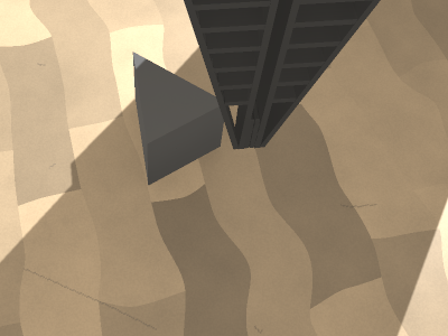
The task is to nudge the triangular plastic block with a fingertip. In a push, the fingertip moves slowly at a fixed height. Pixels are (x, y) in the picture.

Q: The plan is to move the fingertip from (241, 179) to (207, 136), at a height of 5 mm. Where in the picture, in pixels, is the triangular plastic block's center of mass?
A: (168, 121)

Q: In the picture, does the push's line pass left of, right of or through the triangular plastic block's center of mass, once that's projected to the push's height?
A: Right of it

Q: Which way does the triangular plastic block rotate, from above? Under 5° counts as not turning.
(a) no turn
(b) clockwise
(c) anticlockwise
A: c
